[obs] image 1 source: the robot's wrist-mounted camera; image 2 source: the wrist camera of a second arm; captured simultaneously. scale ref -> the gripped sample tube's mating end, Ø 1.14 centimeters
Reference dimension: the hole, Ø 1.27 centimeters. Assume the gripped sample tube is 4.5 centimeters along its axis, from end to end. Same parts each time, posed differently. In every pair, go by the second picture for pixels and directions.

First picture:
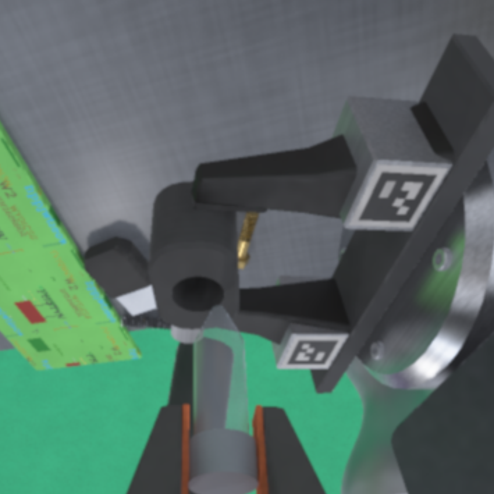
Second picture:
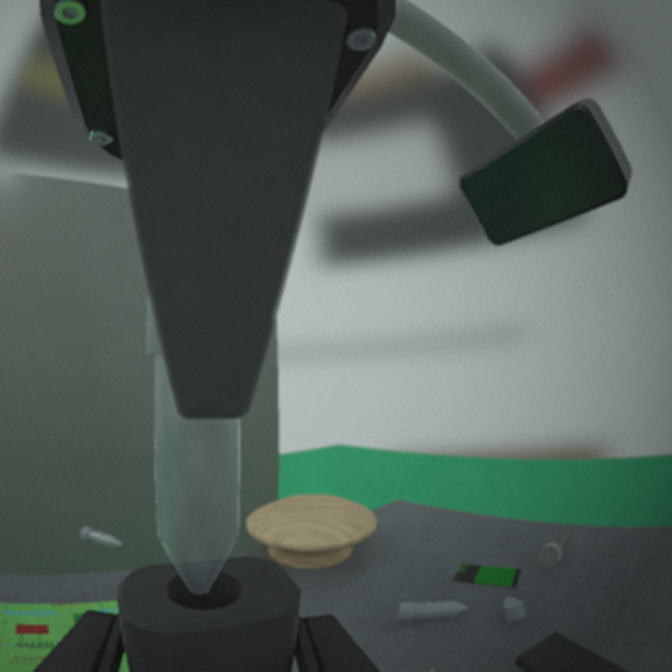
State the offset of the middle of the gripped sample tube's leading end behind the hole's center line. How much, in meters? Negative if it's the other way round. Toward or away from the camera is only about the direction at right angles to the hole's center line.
-0.0050
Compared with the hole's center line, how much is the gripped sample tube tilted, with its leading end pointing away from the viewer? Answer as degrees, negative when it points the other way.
1
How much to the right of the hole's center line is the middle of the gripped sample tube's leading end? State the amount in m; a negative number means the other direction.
-0.0008

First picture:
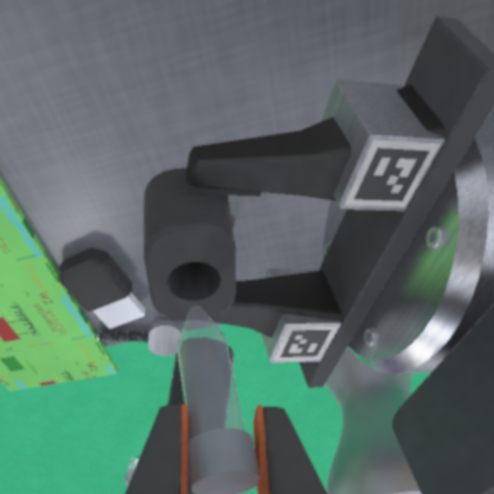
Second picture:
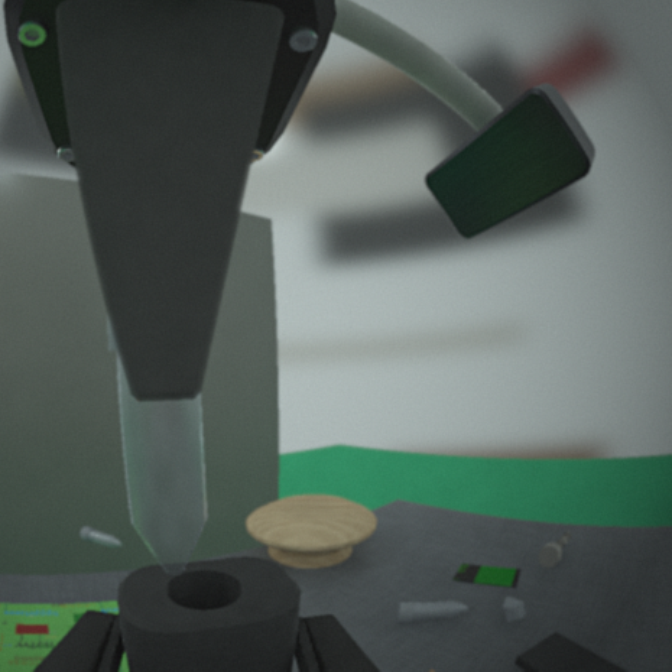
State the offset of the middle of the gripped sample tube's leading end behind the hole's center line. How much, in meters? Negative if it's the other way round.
-0.0006
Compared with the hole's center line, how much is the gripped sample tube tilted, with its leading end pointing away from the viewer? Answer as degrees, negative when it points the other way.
5
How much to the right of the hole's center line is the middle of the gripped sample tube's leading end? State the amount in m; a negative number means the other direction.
-0.0047

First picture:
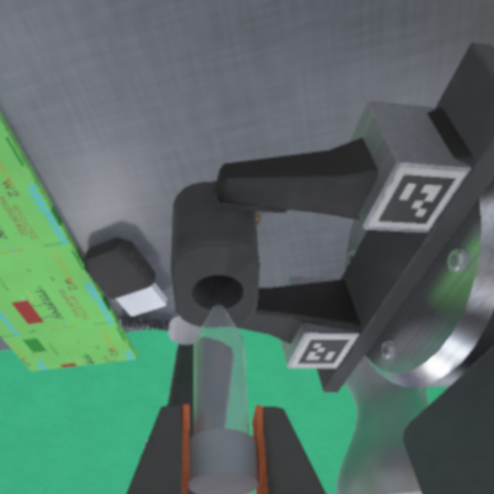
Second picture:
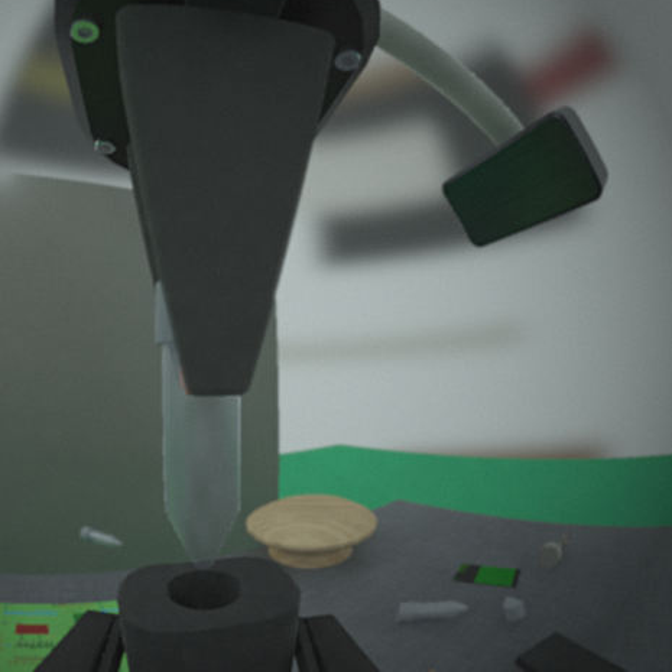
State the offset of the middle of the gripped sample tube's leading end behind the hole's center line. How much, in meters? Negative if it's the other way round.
0.0000
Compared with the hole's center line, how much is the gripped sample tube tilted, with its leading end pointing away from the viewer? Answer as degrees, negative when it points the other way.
0
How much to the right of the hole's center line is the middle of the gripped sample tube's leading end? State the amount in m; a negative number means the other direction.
0.0000
